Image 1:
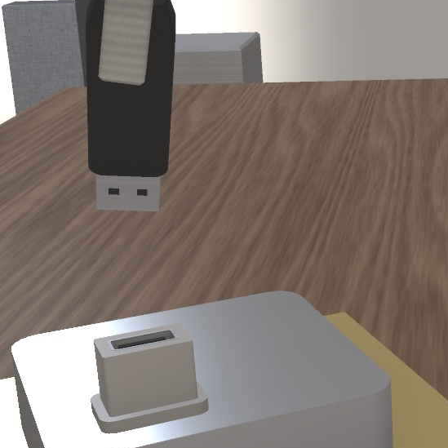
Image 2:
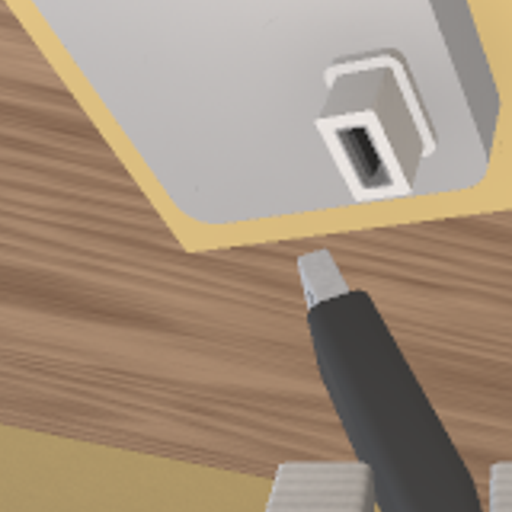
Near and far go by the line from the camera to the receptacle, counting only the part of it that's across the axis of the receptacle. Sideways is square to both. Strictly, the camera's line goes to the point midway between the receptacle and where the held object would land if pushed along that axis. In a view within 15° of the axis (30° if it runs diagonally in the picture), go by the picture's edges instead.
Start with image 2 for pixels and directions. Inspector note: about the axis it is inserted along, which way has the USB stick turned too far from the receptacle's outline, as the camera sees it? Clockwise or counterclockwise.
clockwise
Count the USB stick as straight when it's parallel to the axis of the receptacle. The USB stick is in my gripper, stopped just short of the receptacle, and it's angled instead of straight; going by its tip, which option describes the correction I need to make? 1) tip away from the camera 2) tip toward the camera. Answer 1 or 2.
2
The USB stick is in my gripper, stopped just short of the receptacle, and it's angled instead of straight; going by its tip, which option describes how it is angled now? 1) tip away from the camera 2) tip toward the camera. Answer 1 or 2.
1
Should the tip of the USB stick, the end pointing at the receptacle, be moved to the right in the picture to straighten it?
Yes
